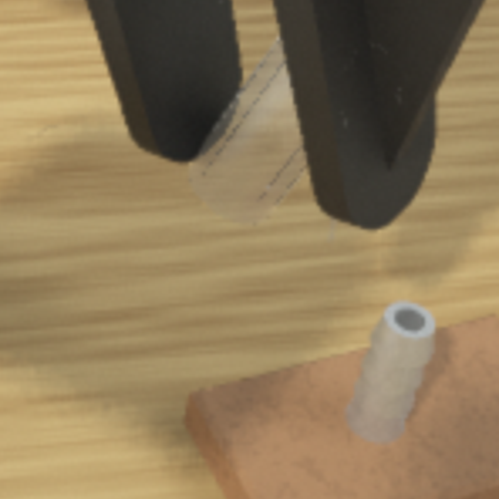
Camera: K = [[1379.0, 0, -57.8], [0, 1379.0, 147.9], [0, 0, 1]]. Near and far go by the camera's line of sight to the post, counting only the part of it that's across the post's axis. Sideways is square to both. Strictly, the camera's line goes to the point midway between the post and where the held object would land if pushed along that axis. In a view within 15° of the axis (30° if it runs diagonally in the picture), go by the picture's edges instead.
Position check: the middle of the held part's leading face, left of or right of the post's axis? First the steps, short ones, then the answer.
Lower end at (230, 187), post at (409, 319)
Gap along the axis ≈ 3.8 mm
Pushed straight on, it lands at (226, 207)
Its miss has a component of 206.1 px left
Scale that way ≈ 7.66 px/mm
Offset = 206.1 / 7.66 = 26.9 mm
So: Left
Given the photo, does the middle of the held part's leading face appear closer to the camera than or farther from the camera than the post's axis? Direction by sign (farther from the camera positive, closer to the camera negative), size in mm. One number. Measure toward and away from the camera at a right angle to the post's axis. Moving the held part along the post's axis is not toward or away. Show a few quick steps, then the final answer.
Lower end at (230, 187), post at (409, 319)
Gap along the axis ≈ 3.8 mm
Pushed straight on, it lands at (226, 207)
Its miss has a component of 60.2 px farther from the camera
Scale that way ≈ 5.05 px/mm
Offset = 60.2 / 5.05 = 11.9 mm
So: +11.9
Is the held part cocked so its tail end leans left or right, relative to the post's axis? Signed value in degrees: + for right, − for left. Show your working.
Lower end at (230, 187)
10 mm back along its center line: (264, 141)
If it were straight, that would be at (241, 132)
The difference has a component of 24.7 px right
At about 7.59 px/mm, that's 24.7 / 7.59 = 3.3 mm
Its tail end leans asin(3.3 / 10) = 19° that way, so its lower end points left
So: +19
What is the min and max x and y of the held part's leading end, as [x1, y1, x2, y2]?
[187, 151, 273, 225]
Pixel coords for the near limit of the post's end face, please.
(406, 336)
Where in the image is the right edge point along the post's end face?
(434, 326)
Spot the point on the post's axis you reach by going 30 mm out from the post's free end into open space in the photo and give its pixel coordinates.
(470, 144)
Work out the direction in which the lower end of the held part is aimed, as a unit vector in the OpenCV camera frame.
[-0.32, 0.64, 0.70]
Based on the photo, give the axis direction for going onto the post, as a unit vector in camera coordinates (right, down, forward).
[-0.01, 0.76, 0.65]
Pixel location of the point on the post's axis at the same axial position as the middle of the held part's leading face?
(416, 300)
